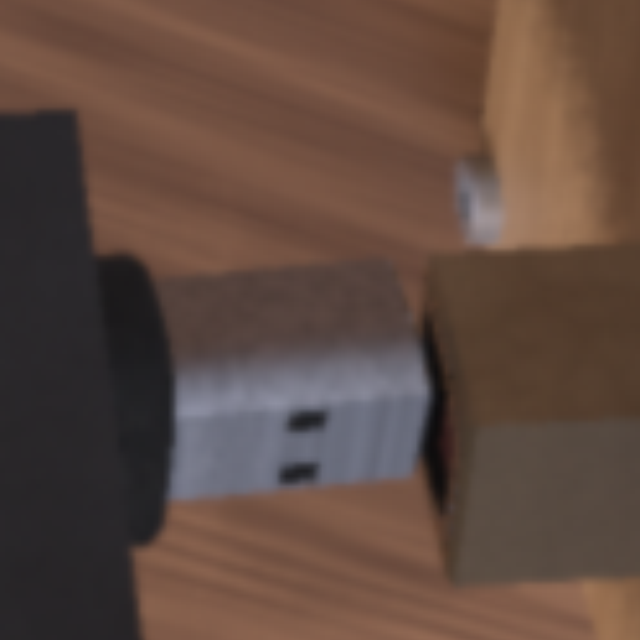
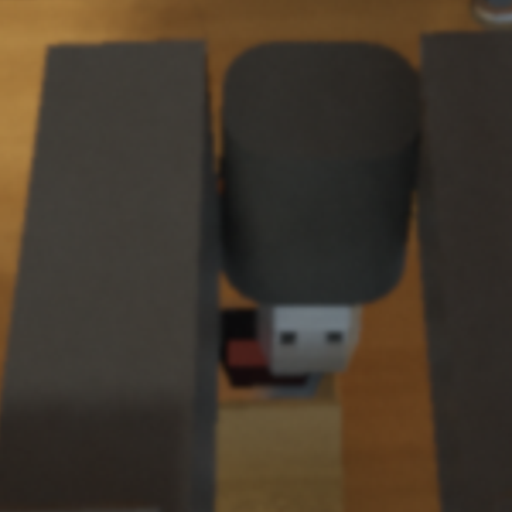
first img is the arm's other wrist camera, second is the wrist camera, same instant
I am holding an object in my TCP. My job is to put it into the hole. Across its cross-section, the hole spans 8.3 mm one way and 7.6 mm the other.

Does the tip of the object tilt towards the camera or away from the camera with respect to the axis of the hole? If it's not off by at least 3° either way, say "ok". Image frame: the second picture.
away

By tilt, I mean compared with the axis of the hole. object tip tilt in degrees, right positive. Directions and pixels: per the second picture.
-3

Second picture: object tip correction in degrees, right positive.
3
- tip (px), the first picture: [402, 374]
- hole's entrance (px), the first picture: [435, 419]
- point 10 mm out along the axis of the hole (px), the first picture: [222, 430]
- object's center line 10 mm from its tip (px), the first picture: [191, 394]
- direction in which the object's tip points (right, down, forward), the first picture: [0.99, -0.08, 0.10]
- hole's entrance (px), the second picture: [268, 346]
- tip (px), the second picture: [307, 331]
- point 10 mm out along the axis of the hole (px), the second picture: [263, 269]
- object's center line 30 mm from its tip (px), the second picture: [321, 106]
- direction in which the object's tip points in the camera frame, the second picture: [-0.03, 0.71, 0.70]
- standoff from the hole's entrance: 1.8 mm
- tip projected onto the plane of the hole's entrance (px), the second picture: [308, 345]
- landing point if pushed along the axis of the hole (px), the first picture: [440, 372]

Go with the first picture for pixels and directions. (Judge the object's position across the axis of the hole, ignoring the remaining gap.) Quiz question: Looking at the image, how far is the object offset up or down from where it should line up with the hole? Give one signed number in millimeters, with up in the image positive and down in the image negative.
+2.1 mm

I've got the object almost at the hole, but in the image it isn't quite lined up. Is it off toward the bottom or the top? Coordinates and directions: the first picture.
top

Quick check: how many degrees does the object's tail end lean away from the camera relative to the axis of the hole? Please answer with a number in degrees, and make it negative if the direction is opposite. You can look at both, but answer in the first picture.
-6

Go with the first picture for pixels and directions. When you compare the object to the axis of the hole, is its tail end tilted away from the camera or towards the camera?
towards
